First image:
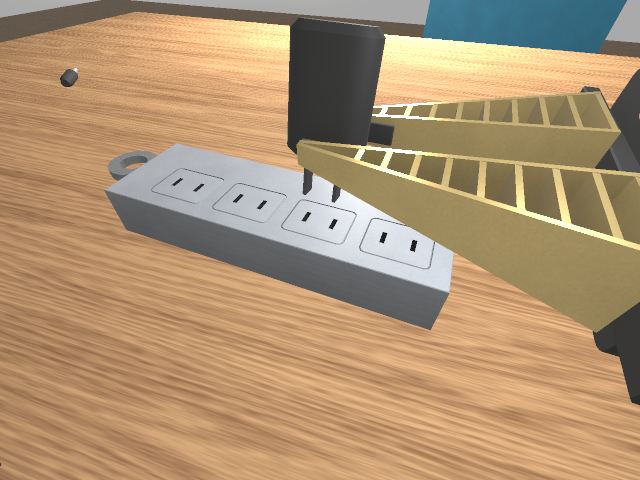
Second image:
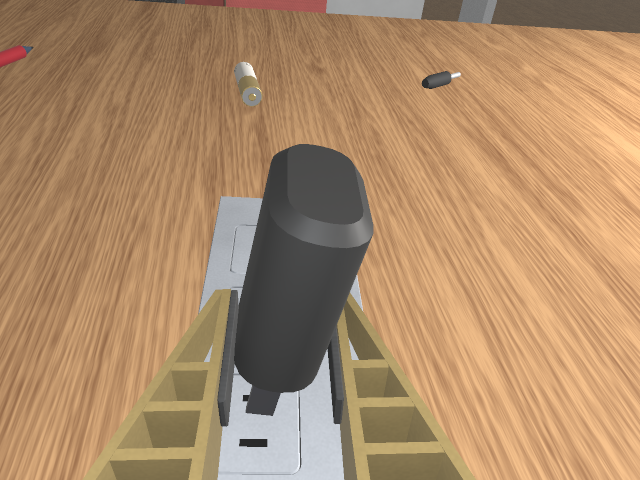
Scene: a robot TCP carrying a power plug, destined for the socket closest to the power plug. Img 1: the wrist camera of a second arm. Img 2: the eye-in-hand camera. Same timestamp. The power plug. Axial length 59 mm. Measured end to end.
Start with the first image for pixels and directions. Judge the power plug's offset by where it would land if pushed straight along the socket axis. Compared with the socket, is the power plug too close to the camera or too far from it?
Too far
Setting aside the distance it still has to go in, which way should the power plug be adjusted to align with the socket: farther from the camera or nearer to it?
Nearer
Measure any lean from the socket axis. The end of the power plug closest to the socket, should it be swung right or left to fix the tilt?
It should be swung right.
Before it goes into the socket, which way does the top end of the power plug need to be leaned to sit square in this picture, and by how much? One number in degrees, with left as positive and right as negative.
4°
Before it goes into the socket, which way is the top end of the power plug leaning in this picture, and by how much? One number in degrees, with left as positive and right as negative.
-4°
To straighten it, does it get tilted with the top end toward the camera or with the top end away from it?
Top toward
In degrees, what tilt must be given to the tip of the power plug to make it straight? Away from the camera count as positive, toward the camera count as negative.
+8°
